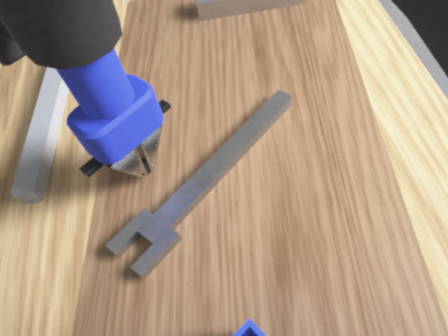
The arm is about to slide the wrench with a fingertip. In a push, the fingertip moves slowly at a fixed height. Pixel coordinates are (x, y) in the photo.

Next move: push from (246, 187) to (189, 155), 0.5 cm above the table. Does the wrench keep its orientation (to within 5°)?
No.
